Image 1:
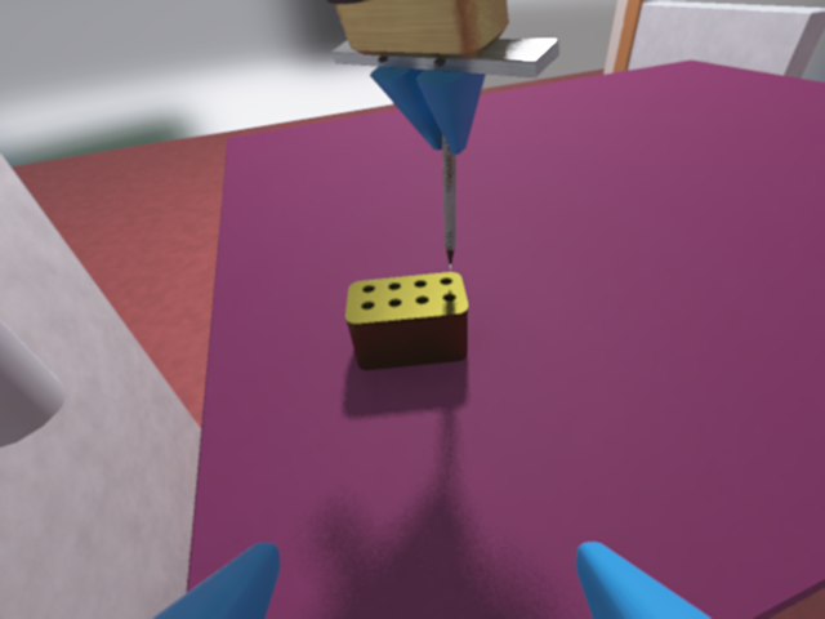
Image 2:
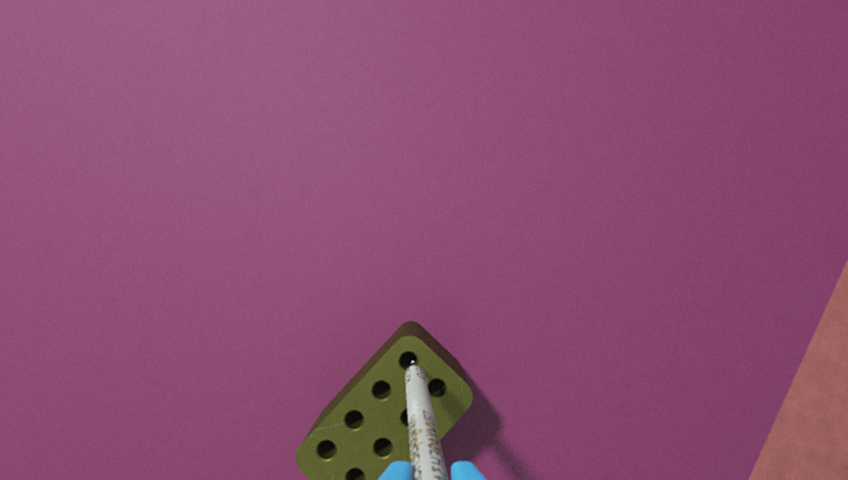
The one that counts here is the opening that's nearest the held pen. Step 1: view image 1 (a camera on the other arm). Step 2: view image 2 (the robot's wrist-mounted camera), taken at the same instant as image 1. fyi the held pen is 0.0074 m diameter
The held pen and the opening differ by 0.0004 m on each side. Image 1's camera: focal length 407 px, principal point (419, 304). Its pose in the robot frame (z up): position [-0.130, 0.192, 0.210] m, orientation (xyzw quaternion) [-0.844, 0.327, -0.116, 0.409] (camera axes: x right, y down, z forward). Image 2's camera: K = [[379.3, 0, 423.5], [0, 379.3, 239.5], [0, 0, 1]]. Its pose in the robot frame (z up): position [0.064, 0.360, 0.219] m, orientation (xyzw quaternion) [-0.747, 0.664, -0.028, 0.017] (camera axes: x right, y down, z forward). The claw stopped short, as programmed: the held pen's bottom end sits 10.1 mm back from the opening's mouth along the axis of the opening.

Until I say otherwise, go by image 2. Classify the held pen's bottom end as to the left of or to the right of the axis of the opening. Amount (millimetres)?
2.0 mm right

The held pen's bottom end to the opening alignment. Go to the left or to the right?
left

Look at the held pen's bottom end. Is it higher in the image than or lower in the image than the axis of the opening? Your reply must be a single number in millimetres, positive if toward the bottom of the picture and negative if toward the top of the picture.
-2.5

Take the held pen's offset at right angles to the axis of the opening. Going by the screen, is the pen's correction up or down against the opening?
The correction is down on the screen.

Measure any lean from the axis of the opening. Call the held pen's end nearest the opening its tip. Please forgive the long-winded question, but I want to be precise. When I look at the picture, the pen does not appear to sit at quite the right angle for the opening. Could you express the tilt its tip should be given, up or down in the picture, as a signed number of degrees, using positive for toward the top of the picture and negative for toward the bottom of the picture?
-2°

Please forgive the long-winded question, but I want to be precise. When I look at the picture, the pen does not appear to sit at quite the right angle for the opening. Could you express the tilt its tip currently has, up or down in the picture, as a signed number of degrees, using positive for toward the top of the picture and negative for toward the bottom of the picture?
+2°

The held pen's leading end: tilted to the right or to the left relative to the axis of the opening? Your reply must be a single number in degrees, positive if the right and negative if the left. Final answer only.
-3

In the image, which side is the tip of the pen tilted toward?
Left

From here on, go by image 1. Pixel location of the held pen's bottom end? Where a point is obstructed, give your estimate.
(450, 268)

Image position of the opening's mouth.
(446, 281)

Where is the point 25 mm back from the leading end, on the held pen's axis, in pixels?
(450, 237)

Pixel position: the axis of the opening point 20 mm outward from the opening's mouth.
(445, 256)

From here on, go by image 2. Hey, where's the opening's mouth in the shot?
(408, 361)

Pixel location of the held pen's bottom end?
(412, 361)

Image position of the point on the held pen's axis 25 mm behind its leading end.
(415, 382)

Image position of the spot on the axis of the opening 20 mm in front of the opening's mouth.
(407, 374)

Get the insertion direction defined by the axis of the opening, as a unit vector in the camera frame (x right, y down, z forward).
[-0.02, 0.06, 1.00]

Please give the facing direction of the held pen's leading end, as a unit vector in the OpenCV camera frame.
[-0.07, 0.02, 1.00]

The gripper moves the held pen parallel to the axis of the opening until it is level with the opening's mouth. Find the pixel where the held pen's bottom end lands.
(413, 355)

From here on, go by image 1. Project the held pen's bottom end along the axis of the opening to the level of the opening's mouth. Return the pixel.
(450, 280)
